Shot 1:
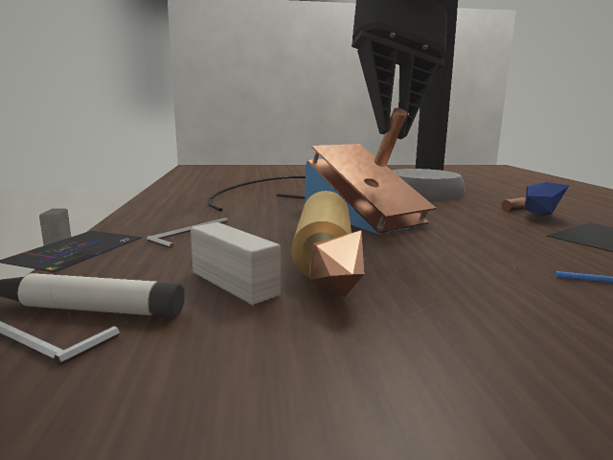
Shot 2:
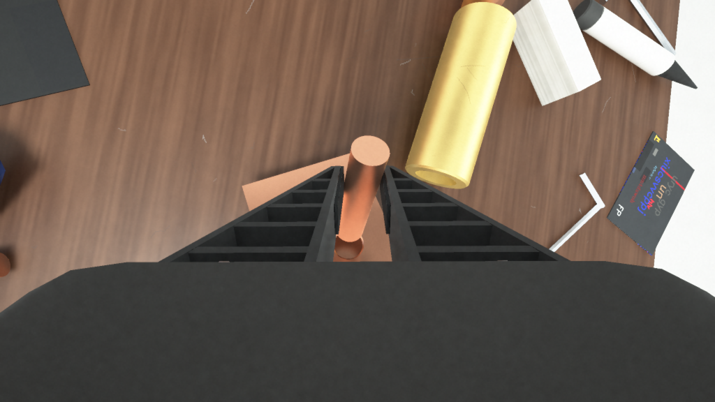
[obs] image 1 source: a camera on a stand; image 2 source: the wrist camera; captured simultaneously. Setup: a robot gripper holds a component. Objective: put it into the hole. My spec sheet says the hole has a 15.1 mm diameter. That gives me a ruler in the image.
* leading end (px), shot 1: [380, 162]
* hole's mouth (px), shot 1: [371, 182]
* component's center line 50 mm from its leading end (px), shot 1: [398, 116]
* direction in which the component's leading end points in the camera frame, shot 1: [-0.20, 0.70, 0.68]
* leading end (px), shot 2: [349, 229]
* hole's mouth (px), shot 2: [348, 244]
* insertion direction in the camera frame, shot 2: [-0.08, 0.41, 0.91]
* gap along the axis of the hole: 22.6 mm
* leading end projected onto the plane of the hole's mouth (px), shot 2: [346, 244]
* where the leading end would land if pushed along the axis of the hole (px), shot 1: [372, 182]
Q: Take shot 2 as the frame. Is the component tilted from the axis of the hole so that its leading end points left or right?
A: left
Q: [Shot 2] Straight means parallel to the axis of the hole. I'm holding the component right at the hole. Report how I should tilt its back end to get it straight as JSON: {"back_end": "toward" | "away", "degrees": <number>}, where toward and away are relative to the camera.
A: {"back_end": "toward", "degrees": 8}
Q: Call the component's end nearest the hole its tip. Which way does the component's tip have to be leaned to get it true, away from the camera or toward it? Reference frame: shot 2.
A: Away
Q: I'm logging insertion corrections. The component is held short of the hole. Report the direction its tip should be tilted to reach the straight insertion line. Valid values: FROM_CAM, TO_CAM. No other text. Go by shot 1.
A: TO_CAM
